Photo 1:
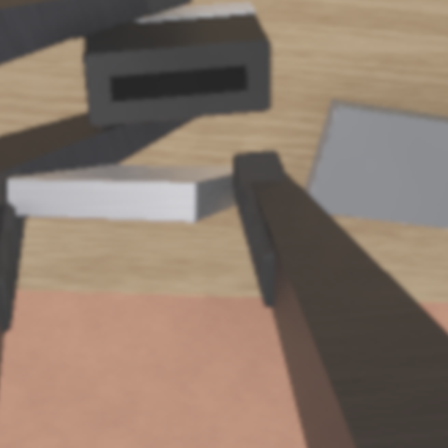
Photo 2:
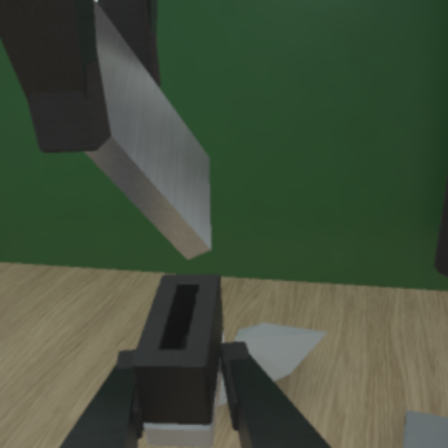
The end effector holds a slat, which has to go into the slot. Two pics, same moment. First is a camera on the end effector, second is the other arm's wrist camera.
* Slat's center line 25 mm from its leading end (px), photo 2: (123, 112)
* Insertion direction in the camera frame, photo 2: [0.07, 0.84, 0.54]
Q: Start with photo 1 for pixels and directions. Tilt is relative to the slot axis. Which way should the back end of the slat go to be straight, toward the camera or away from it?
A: Away from the camera, by 30°.
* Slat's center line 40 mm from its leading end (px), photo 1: (103, 198)
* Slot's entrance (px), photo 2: (181, 312)
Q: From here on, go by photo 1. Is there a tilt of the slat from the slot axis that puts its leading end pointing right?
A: Yes
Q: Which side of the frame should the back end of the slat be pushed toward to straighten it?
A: Right
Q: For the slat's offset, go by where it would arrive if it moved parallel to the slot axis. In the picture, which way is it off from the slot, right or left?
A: left
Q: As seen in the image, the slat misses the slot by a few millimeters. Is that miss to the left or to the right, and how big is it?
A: To the left, 3 mm
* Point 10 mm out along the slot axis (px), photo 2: (177, 277)
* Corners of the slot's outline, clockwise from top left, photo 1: (109, 77), (246, 66), (247, 91), (112, 102)
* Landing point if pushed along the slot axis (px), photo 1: (171, 114)
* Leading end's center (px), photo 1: (183, 180)
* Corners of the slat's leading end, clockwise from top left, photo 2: (189, 168), (209, 157), (211, 250), (187, 260)
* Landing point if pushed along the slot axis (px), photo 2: (208, 317)
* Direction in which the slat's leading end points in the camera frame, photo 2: [0.53, 0.51, 0.68]
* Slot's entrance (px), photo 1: (179, 84)
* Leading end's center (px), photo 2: (199, 205)
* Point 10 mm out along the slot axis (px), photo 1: (183, 104)
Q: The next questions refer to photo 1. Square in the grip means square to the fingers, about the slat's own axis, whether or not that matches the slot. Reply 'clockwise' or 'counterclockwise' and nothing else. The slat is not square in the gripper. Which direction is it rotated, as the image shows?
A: clockwise
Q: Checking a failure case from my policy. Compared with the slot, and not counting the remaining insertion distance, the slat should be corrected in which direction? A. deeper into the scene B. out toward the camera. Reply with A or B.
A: B
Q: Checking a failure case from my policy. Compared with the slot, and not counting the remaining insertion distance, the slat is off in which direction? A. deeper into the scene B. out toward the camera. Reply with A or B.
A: A
